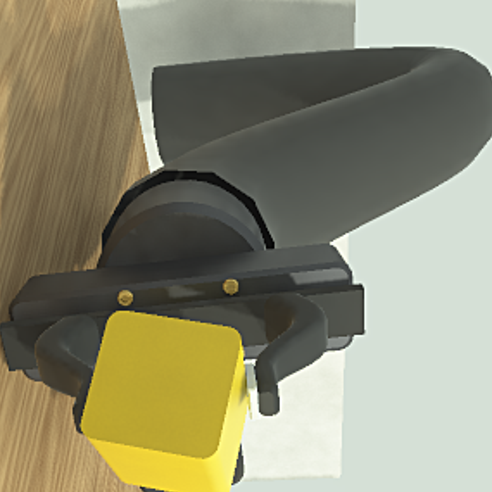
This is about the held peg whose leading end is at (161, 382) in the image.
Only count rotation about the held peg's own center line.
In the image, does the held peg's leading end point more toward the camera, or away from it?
Toward

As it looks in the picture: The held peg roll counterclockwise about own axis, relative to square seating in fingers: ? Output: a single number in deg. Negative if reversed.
-16.8

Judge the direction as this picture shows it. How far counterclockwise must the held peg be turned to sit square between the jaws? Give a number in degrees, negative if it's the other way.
16.8

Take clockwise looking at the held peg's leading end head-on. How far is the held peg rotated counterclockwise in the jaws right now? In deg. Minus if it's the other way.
-16.8

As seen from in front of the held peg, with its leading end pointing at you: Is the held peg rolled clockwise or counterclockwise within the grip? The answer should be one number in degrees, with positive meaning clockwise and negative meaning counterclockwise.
16.8
